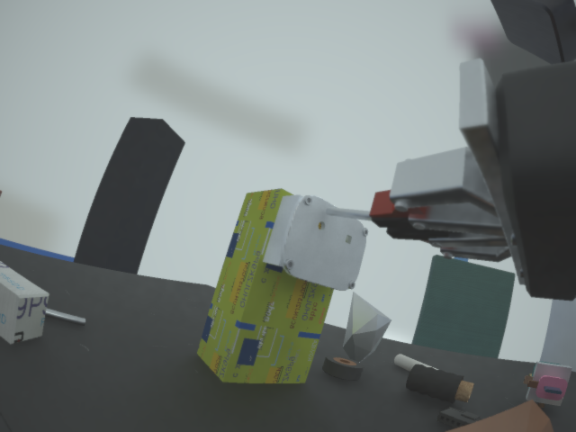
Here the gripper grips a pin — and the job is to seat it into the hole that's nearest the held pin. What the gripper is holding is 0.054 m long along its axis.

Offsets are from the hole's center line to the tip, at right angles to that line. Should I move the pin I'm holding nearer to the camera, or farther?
I should move it nearer.

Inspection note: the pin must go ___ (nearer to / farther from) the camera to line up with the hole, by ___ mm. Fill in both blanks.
Nearer to, 2.4 mm

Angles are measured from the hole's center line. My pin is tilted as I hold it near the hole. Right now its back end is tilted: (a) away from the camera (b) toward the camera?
b

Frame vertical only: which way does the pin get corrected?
Toward the bottom

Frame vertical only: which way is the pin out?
Toward the top

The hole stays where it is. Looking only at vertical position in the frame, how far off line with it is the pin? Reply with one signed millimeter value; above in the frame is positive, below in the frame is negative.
+8.2 mm

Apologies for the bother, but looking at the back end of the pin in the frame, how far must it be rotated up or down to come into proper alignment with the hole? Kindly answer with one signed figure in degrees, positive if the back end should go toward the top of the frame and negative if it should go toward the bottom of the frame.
+5°
